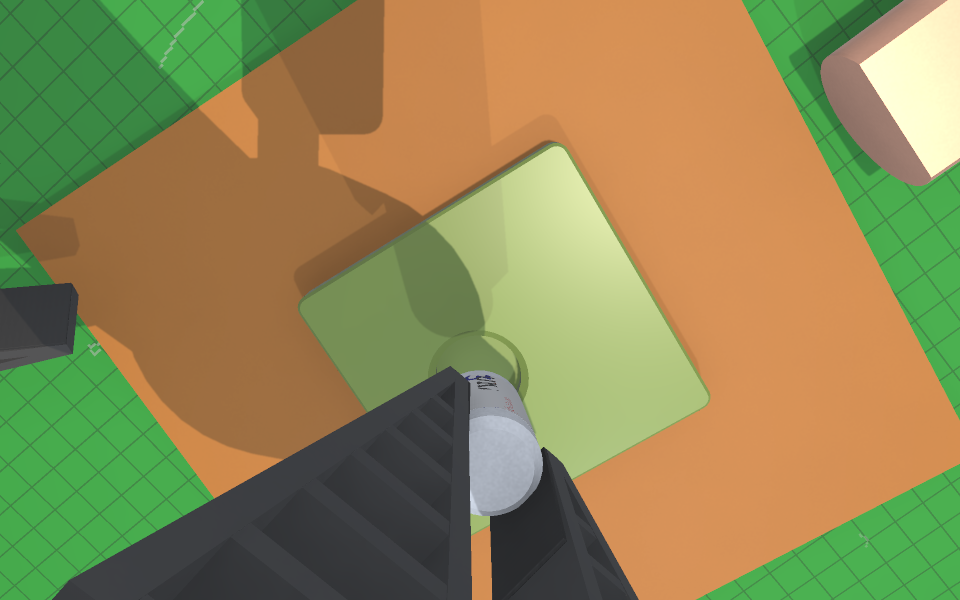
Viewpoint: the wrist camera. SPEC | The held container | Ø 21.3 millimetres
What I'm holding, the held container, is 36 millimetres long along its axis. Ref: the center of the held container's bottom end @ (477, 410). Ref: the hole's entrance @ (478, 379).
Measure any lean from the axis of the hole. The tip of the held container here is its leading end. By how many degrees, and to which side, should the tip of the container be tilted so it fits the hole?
5.5° to the right
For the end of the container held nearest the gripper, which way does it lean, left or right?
right
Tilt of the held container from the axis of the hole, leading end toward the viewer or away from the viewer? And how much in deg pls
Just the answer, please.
Away, 2.1°
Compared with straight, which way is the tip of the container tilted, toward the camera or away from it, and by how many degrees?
Away from the camera, 2.1°
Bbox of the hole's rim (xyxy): [435, 337, 521, 419]
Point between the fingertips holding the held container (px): (480, 443)
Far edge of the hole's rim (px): (475, 419)
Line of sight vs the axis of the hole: 18.6°
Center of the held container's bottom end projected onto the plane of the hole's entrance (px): (480, 377)
